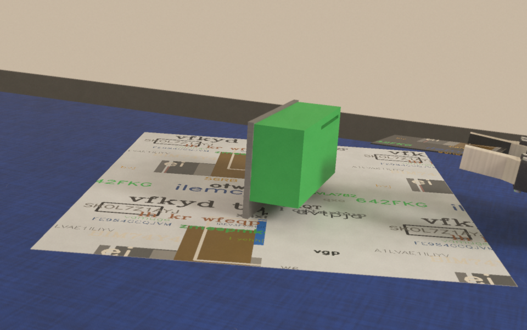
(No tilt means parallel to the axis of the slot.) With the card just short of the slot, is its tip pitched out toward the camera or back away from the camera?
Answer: Back away from the camera
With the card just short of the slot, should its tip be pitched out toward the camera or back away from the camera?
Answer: Out toward the camera
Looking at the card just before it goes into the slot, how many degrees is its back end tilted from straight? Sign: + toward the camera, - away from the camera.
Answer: +10°
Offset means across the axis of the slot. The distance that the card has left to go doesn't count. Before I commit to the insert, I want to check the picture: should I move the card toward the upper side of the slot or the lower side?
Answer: Move it toward the upper side in the picture.
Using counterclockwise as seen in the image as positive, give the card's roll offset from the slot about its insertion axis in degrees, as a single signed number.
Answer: -3
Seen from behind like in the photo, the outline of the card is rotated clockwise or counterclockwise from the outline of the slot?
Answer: clockwise
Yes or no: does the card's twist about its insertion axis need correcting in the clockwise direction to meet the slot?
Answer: No
